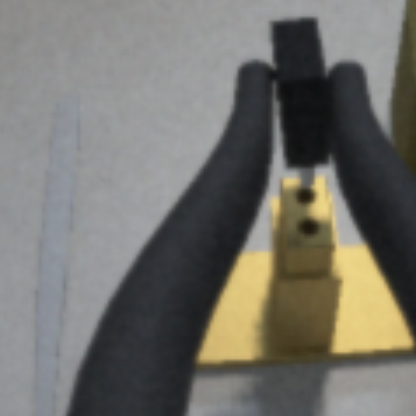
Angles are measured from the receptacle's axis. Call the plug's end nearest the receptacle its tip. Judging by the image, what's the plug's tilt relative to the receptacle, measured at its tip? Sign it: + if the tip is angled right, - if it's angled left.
4°
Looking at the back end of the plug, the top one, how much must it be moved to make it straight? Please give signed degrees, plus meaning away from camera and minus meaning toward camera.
-5°
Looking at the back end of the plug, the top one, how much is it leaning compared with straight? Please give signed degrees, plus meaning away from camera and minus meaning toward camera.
+5°
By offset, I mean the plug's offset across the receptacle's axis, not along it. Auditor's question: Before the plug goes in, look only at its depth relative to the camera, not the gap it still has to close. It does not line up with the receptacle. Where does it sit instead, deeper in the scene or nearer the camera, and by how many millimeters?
Deeper in the scene, 5.7 mm
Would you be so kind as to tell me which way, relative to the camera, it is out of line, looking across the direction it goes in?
Away from the camera
